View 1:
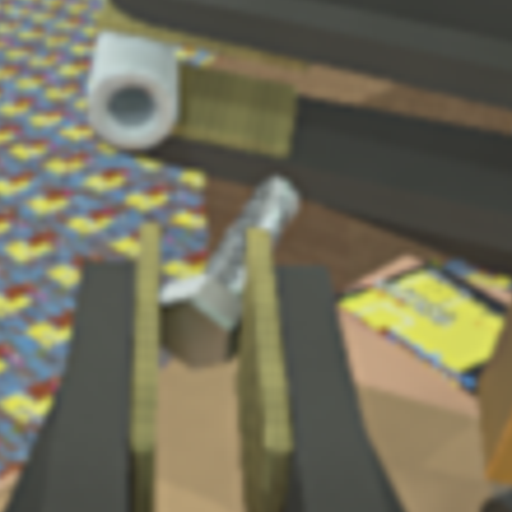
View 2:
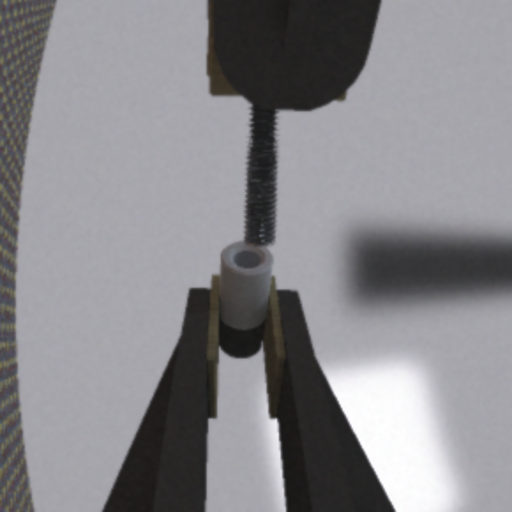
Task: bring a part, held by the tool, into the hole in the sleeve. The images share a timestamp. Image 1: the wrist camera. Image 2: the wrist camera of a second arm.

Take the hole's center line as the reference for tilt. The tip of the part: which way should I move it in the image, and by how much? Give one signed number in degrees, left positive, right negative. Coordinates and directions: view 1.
21°

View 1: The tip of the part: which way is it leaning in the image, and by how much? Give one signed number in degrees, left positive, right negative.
-21°

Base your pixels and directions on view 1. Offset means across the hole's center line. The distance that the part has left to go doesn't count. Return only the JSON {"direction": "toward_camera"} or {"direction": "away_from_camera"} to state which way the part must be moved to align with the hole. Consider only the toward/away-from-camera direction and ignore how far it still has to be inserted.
{"direction": "toward_camera"}

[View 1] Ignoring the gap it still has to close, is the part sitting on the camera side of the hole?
No

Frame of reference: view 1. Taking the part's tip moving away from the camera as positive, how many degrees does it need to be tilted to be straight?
-2°
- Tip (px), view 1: (277, 197)
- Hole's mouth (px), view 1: (131, 110)
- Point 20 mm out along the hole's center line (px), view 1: (123, 198)
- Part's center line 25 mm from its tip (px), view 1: (197, 326)
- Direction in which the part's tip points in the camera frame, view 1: [0.29, -0.44, 0.85]
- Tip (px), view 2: (259, 242)
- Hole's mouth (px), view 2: (247, 256)
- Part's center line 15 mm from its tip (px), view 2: (262, 143)
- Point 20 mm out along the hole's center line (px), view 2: (254, 169)
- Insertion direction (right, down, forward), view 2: [-0.09, 0.79, 0.61]
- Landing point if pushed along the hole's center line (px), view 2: (251, 316)
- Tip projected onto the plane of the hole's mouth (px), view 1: (268, 126)

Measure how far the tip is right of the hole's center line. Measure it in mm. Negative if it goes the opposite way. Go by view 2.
2

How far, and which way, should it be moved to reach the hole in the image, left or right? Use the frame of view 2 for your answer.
2 mm left
